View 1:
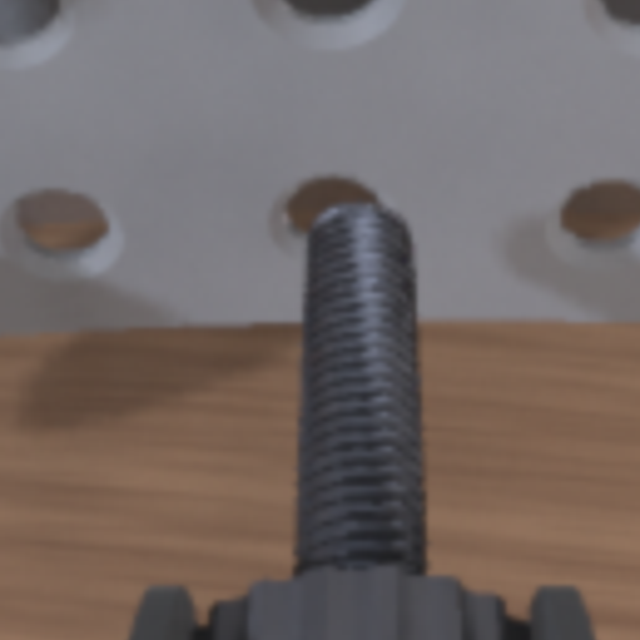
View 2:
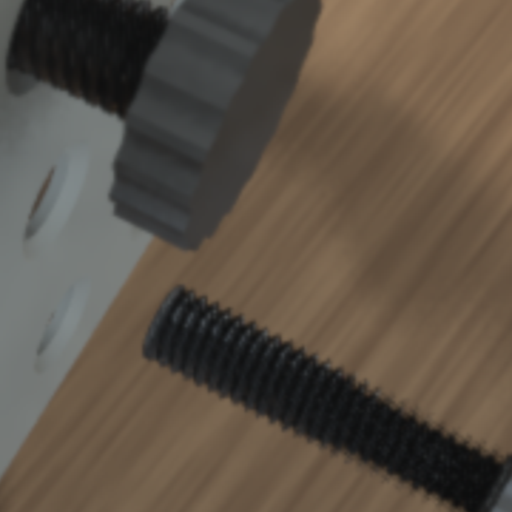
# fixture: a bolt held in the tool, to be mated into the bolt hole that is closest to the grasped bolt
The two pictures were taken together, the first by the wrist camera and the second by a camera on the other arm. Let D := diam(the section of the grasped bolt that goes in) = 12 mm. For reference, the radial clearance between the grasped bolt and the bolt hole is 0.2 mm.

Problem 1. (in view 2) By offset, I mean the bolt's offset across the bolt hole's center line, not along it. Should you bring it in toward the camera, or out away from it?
Out away from it
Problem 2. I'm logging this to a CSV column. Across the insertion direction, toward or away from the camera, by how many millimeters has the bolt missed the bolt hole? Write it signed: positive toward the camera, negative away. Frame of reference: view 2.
8.8
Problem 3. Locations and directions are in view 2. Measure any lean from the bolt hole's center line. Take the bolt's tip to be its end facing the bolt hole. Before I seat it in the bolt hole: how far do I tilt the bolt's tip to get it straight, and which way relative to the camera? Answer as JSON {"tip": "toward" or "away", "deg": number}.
{"tip": "toward", "deg": 1.8}
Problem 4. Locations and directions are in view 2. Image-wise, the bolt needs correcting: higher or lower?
Lower
